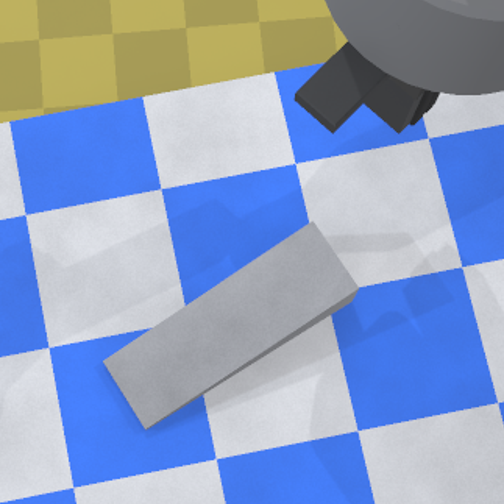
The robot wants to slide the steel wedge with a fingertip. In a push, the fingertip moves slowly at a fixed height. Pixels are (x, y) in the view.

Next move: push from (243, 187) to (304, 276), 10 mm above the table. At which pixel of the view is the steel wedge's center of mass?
(254, 311)

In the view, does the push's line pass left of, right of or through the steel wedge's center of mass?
Right of it

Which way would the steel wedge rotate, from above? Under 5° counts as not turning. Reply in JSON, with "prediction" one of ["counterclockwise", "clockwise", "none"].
{"prediction": "clockwise"}
